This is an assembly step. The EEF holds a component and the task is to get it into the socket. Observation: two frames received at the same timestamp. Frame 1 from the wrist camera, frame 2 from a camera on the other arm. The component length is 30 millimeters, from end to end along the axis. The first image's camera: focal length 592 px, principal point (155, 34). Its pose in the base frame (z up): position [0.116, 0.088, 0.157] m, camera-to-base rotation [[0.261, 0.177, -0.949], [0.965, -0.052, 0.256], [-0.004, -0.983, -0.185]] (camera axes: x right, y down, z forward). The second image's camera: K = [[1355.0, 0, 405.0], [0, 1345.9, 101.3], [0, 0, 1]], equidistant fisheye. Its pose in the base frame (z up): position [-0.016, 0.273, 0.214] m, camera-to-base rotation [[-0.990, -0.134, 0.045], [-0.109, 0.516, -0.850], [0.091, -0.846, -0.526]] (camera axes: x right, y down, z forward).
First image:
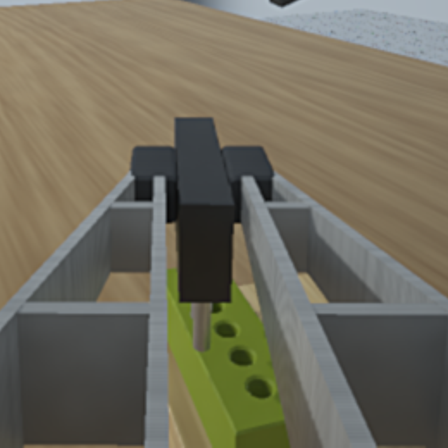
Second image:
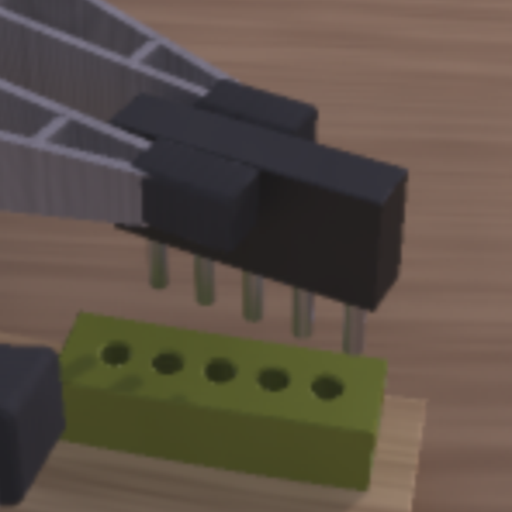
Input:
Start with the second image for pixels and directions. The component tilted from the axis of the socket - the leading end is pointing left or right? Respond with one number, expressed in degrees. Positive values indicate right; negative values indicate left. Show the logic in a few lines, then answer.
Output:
Leading end at (253, 315)
30 mm back along its center line: (253, 147)
If it were straight, that would be at (259, 147)
The difference has a component of 5.2 px left
At about 7.46 px/mm, that's 5.2 / 7.46 = 0.7 mm
Its top leans asin(0.7 / 30) = 1° that way, so its leading end points right
Final answer: 1

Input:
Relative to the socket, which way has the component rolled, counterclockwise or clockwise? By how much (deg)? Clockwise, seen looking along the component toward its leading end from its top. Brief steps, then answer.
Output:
Across its leading end, its midline runs from (150, 280) to (362, 351)
Matched to the socket, that would run from (138, 299) to (371, 330)
So it's rolled about 16° clockwise
Final answer: clockwise, 16°

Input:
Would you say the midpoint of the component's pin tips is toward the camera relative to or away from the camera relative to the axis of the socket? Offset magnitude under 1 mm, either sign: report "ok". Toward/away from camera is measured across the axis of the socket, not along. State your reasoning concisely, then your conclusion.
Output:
The second image: leading end at (253, 315), socket at (219, 370)
The first image: leading end at (196, 290), socket at (226, 328)
Let g be the gap along the axis, d the offset away from the second image's camera, and s the offset to the right in the second image
s ≈ 4.9 mm
In the second image it looks 8.2 mm out along the axis: 0.72 g + 0.69 d - 0.01 s = 8.2
In the first image it looks 6.7 mm out along the axis: 0.8 g - 0.33 d + 0.5 s = 6.7
Solving: g = 7.2 mm, d = 4.5 mm
Final answer: away

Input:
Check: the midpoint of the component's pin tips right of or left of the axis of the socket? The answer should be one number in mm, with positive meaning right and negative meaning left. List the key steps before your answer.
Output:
Leading end at (253, 315), socket at (219, 370)
Gap along the axis ≈ 7.2 mm
Pushed straight in, it lands at (252, 350)
Its miss has a component of 32.6 px right
Scale that way ≈ 6.71 px/mm
Offset = 32.6 / 6.71 = 4.9 mm
Final answer: 4.9
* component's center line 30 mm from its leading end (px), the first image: (199, 154)
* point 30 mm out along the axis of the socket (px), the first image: (229, 192)
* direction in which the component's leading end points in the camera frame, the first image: [0.00, 0.98, 0.21]
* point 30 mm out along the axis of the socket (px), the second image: (221, 208)
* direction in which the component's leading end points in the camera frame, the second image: [-0.07, 0.85, 0.53]
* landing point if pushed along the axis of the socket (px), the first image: (196, 321)
